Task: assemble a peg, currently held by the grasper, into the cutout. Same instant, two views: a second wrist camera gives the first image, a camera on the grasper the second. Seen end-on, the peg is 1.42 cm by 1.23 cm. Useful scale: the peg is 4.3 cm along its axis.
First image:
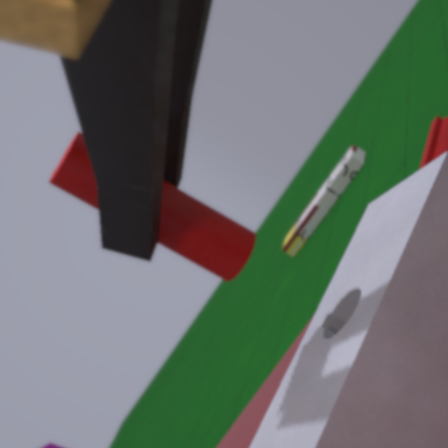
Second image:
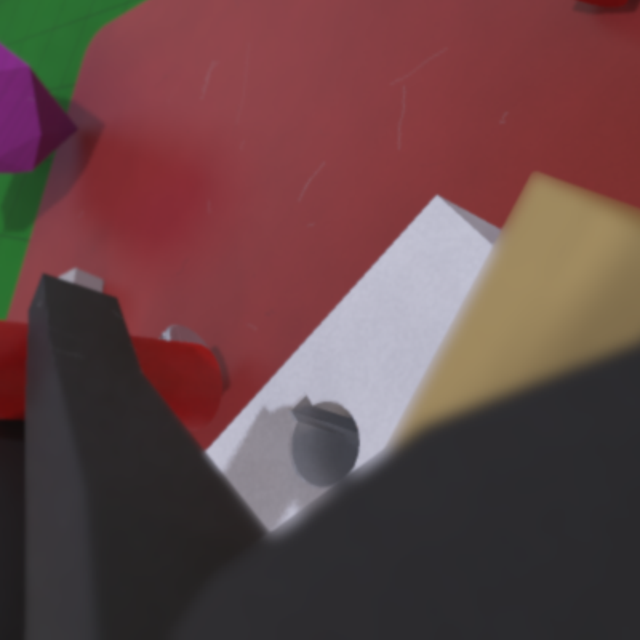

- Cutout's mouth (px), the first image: (341, 312)
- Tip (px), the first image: (239, 256)
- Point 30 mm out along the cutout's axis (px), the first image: (225, 233)
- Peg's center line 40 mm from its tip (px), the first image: (78, 165)
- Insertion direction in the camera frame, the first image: [0.82, 0.56, 0.05]
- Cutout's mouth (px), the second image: (322, 443)
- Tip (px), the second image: (193, 386)
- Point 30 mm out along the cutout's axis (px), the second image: (175, 396)
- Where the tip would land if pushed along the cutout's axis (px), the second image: (307, 423)
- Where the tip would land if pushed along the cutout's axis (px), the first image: (330, 318)
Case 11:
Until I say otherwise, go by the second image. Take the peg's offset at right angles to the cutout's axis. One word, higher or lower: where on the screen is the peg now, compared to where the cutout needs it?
higher
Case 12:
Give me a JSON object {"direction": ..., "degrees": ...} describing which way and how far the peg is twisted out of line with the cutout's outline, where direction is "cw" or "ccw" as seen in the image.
{"direction": "ccw", "degrees": 11}
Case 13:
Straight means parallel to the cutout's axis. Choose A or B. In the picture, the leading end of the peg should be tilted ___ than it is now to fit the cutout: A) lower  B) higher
A
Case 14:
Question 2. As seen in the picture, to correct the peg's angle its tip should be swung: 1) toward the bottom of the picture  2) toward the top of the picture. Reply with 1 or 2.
1
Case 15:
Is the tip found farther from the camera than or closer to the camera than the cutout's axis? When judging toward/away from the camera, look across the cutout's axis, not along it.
Farther
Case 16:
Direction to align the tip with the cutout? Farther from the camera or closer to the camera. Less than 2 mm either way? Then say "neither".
Closer
